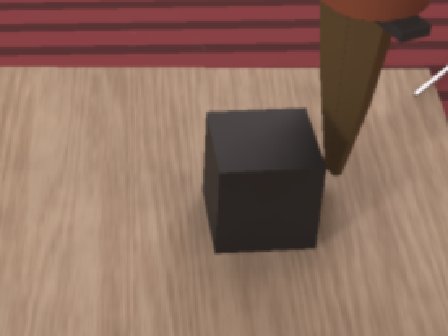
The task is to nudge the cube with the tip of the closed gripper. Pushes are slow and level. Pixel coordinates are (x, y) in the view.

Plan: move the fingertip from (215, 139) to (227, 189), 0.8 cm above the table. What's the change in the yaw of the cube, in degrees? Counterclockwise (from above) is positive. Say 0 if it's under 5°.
22

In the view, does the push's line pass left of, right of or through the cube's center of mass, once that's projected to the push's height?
Left of it

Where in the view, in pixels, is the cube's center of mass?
(260, 180)

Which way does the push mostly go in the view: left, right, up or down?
down
